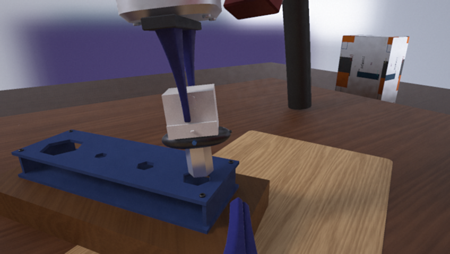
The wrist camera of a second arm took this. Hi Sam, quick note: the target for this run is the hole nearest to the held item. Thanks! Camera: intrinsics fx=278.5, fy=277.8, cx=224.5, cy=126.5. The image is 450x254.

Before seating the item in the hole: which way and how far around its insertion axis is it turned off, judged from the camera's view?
counterclockwise 23°

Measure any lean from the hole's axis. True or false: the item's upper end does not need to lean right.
false

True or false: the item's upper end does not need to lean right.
false

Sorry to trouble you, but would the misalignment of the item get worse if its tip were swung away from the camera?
No

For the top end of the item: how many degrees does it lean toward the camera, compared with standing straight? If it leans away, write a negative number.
-3°

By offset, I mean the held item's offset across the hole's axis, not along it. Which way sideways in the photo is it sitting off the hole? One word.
right

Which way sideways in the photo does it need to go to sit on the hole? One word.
left
